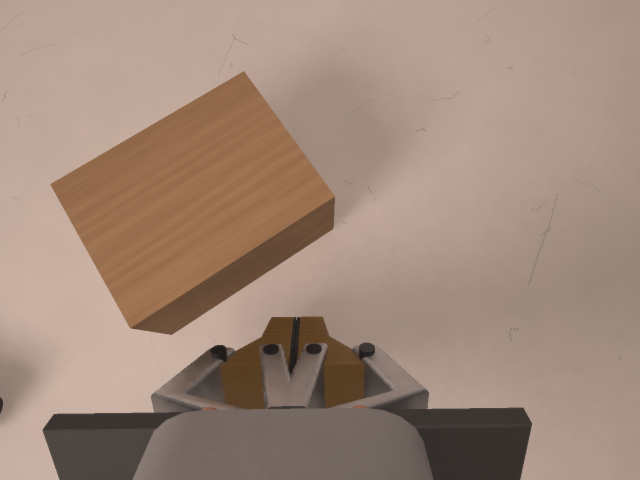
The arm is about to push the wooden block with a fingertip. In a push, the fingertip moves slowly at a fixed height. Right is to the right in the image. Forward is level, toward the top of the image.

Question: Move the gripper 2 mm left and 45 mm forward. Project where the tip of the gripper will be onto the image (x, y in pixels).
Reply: (294, 213)

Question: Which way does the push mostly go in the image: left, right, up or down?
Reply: up

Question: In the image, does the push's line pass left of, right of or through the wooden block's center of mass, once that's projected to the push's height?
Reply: Right of it

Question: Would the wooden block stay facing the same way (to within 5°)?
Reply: No
